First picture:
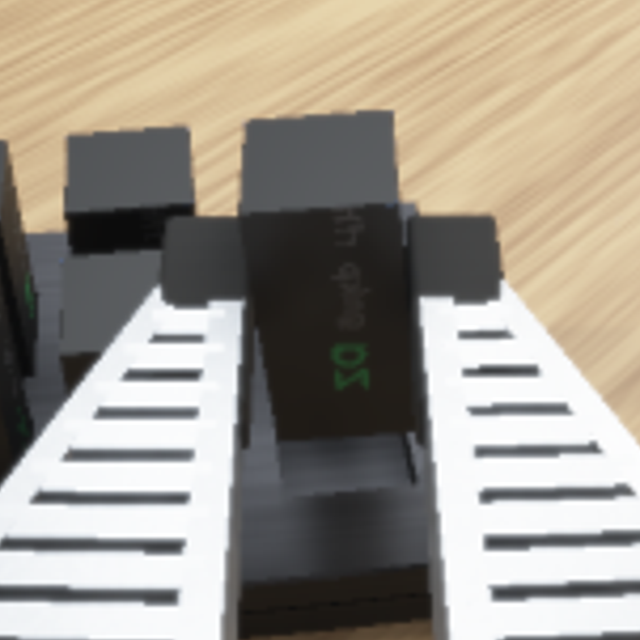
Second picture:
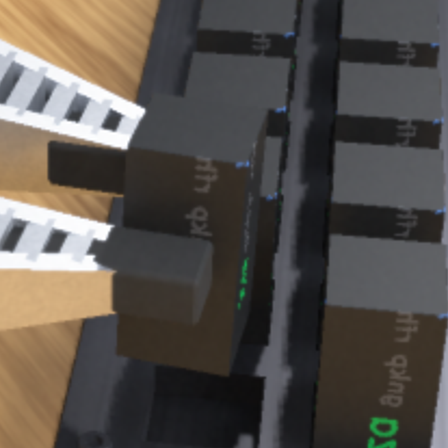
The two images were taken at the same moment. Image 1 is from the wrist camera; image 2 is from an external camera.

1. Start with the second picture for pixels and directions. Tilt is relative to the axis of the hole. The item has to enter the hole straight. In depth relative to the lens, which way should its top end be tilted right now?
Toward the lens
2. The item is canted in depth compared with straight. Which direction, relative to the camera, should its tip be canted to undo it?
Away from the camera
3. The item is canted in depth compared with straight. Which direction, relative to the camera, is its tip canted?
Toward the camera
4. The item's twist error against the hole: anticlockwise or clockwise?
The twist error is clockwise.
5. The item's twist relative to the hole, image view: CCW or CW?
CW
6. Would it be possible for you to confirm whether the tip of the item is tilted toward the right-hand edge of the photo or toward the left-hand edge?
It is tilted toward the left-hand edge.
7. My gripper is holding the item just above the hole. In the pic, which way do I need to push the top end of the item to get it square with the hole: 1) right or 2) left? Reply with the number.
2
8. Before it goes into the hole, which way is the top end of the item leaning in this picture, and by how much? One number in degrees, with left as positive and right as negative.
-2°
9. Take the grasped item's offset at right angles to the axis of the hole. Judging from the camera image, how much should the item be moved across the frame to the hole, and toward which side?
3.1 mm toward the right
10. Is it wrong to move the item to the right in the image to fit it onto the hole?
No
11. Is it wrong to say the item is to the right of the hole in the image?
Yes
